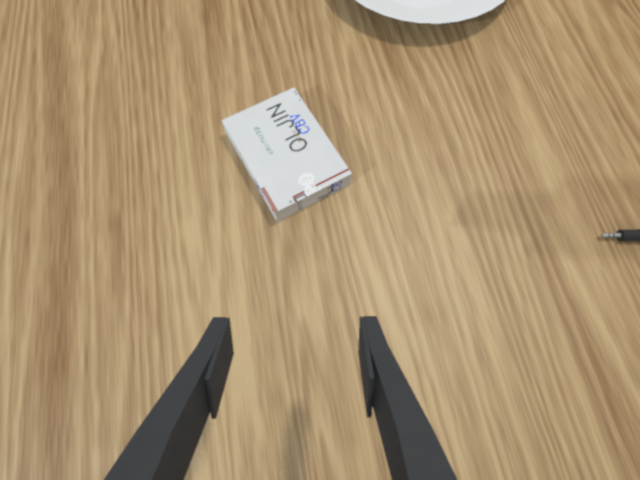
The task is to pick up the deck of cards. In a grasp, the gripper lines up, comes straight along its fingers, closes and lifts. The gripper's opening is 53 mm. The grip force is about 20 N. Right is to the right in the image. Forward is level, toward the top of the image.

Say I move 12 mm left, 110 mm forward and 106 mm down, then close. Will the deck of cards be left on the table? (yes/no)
yes

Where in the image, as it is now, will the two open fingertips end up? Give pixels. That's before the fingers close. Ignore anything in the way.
(255, 203) and (326, 203)

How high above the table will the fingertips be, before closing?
16 mm
